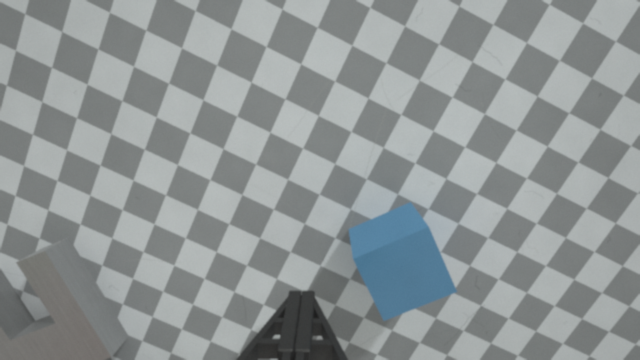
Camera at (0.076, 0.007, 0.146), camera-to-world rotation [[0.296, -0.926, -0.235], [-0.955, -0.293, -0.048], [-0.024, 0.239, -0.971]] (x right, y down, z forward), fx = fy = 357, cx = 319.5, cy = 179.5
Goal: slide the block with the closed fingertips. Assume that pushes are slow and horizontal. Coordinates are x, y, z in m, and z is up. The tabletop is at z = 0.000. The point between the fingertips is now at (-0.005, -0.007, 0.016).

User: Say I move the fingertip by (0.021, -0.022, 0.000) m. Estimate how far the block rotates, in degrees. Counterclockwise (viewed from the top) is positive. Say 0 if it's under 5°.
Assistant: 0

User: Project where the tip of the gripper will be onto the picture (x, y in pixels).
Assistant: (371, 268)

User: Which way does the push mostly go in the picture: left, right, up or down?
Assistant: right

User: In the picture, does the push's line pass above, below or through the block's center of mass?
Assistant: Through it
